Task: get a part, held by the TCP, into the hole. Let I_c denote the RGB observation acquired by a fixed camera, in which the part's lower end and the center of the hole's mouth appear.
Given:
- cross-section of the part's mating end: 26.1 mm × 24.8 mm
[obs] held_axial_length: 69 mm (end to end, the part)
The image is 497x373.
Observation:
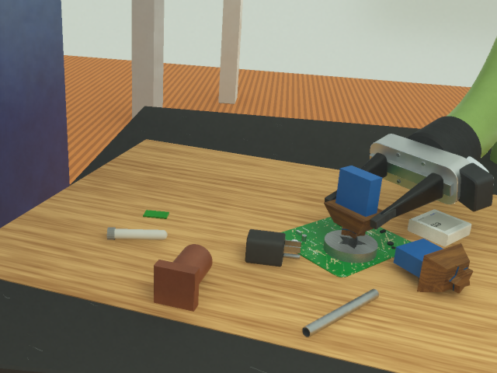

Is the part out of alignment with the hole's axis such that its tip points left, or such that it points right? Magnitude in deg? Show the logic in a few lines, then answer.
Tip at [352, 233]
50 mm back along its center line: [358, 190]
If it were straight, that would be at [358, 190]
The difference has a component of 0.0 px left
At about 0.98 px/mm, that's 0.0 / 0.98 = 0.0 mm
Its back end leans asin(0.0 / 50) = 0° that way
Final answer: 0 deg
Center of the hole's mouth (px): [351, 241]
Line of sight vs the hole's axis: 64 deg
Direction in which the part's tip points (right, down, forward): [-0.07, 0.93, 0.37]
